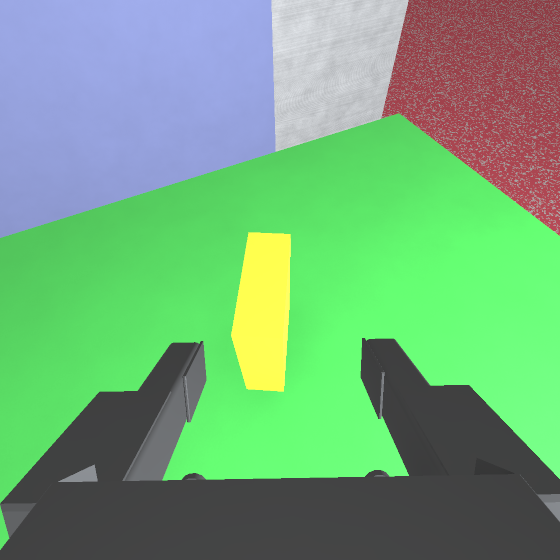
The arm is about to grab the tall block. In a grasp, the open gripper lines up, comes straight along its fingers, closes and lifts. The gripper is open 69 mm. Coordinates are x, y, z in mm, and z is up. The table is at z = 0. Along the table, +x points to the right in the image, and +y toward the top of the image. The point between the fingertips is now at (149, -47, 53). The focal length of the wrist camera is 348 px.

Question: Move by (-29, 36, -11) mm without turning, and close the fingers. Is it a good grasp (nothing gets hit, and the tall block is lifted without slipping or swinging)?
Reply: Yes

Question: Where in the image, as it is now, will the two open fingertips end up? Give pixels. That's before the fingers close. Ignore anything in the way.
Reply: (162, 305) and (292, 302)

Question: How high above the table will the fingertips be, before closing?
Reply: 42 mm

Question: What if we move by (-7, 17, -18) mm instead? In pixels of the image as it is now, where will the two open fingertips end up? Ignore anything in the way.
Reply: (201, 343) and (335, 340)
